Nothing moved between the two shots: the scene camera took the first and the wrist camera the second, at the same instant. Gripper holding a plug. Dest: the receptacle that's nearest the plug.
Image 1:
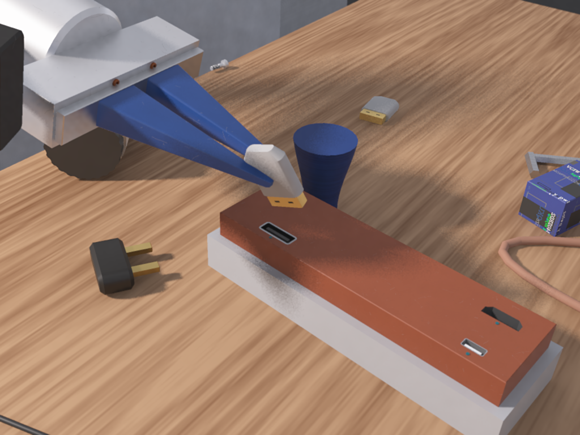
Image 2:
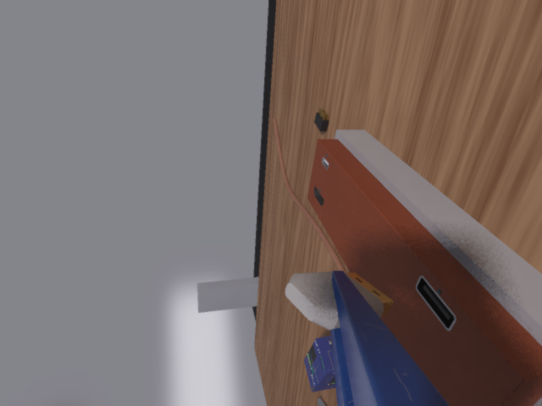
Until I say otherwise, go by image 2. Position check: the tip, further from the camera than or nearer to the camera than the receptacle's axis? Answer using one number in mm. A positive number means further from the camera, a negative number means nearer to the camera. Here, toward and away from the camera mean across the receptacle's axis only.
5.0
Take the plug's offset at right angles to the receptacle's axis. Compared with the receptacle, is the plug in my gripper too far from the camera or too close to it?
It's too far from the camera.
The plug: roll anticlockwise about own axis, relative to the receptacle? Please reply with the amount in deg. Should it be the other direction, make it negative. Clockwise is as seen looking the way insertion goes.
11.0
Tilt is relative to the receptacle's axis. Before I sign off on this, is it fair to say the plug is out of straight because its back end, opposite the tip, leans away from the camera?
No
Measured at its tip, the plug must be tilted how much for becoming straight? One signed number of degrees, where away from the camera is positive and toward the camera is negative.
-25.3°
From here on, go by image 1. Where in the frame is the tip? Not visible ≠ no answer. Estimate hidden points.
[289, 203]
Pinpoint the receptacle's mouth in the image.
[277, 232]
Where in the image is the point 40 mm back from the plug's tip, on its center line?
[262, 152]
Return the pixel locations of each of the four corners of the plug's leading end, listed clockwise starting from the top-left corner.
[277, 198], [307, 200], [302, 208], [271, 206]
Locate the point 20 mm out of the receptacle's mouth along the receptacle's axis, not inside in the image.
[278, 207]
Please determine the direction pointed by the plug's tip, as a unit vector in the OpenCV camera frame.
[0.39, 0.71, 0.59]
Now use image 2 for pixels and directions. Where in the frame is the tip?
[370, 292]
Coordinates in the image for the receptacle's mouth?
[434, 301]
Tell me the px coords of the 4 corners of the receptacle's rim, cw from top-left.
[421, 276], [455, 317], [448, 329], [416, 288]
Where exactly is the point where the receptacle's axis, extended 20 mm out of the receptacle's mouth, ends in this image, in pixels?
[395, 306]
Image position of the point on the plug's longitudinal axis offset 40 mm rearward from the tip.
[306, 300]
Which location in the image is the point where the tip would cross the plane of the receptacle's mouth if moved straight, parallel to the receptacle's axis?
[423, 286]
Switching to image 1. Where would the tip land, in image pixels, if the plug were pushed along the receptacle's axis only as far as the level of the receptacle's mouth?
[287, 239]
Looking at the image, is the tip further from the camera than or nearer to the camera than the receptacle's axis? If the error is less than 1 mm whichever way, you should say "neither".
nearer
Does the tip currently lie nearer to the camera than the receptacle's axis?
yes
